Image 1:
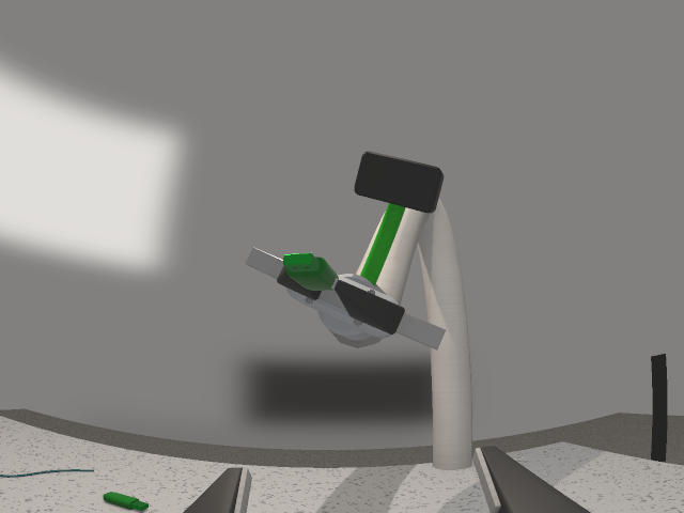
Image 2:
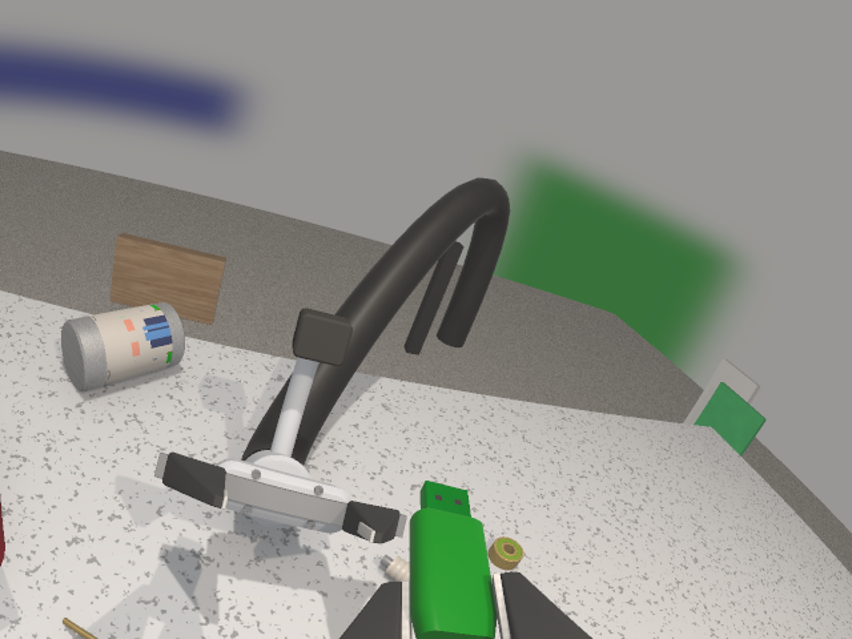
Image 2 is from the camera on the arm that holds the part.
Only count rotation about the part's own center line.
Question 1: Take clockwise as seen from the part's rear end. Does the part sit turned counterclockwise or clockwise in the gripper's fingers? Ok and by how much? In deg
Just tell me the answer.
Clockwise, 25°
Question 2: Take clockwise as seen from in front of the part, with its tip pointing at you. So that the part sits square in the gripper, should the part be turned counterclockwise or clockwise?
Clockwise
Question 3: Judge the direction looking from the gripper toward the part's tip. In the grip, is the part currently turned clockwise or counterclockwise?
Clockwise
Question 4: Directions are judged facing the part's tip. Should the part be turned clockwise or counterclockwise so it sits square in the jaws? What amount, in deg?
Clockwise, 25°
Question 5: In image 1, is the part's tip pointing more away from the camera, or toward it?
Toward
